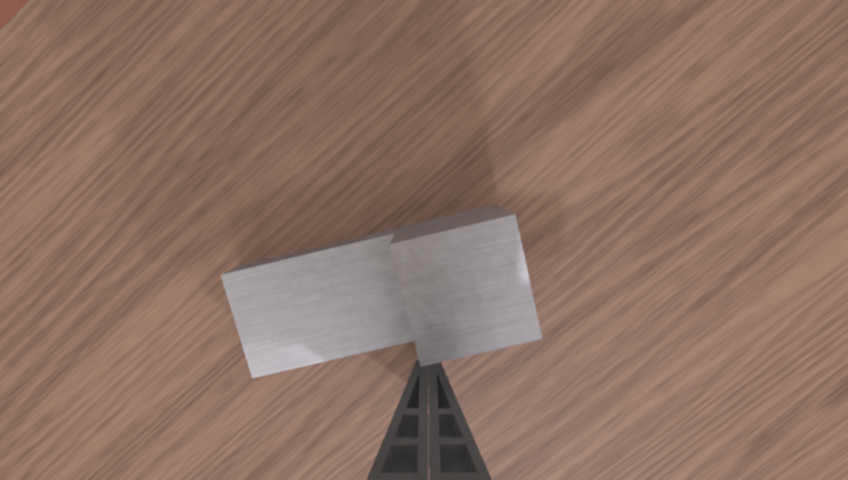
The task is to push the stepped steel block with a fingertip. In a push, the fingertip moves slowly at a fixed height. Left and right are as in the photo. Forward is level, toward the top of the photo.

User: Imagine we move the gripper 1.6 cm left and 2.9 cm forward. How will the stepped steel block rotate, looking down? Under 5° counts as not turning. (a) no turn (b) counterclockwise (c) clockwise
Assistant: c

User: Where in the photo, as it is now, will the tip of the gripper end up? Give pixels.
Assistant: (382, 302)

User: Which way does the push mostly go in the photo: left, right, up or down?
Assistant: up

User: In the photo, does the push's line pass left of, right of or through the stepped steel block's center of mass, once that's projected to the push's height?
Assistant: Left of it
